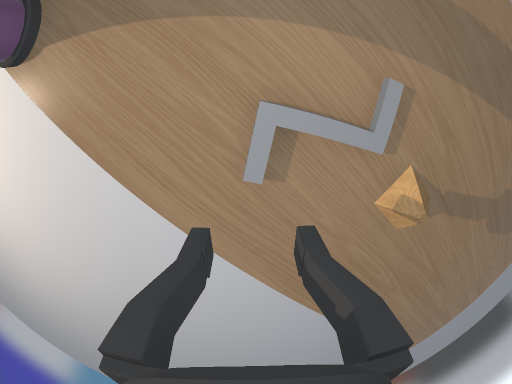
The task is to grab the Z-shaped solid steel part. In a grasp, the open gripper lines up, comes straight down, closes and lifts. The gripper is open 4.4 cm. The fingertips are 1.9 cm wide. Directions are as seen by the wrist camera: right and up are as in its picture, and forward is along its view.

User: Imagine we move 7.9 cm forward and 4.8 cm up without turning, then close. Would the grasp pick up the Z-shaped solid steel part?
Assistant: Yes.

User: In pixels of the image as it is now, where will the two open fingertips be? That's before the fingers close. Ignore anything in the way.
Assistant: (229, 166) and (280, 165)

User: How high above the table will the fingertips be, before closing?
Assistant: 0.2 cm
